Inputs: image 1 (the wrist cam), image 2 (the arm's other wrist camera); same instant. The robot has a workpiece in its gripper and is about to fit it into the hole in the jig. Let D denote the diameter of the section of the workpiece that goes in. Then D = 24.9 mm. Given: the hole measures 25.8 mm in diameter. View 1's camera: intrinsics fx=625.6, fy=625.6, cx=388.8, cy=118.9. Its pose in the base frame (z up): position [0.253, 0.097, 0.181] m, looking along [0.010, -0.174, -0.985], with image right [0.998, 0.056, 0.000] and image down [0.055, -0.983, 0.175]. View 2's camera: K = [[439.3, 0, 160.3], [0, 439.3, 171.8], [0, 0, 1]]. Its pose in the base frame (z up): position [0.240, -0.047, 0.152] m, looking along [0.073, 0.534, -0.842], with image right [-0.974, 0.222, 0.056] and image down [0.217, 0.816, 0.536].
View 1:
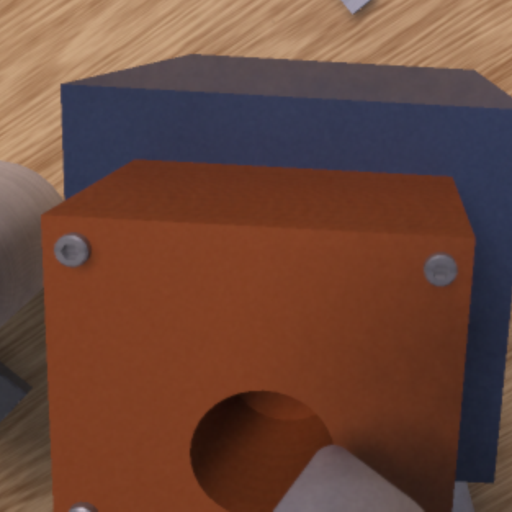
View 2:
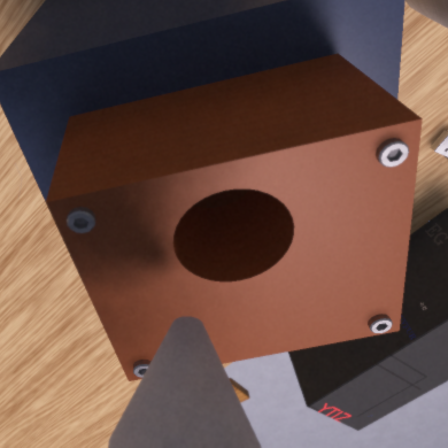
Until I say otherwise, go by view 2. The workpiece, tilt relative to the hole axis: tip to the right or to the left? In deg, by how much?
8.5 degrees right
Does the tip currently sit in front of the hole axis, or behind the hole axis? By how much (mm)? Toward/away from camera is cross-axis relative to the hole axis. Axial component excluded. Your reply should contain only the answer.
9.2 mm behind
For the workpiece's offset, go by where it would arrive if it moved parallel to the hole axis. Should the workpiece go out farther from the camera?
No
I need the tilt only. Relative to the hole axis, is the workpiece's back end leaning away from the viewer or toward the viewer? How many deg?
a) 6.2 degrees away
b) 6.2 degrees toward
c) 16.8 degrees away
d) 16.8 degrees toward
a
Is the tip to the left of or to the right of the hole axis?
left
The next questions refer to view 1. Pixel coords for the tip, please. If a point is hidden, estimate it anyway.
[331, 464]
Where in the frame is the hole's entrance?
[262, 456]
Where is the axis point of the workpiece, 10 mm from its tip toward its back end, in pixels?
[336, 508]
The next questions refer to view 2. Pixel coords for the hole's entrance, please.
[233, 238]
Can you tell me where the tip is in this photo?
[187, 324]
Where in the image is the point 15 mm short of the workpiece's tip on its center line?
[186, 402]
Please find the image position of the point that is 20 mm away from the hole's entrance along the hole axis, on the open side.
[256, 315]
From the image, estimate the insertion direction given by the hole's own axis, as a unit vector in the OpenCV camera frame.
[-0.06, -0.54, 0.84]
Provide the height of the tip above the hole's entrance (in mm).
12.2
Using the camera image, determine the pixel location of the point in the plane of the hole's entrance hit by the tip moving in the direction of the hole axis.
[182, 280]
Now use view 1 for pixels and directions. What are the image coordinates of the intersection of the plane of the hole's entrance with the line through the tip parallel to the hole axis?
[337, 414]
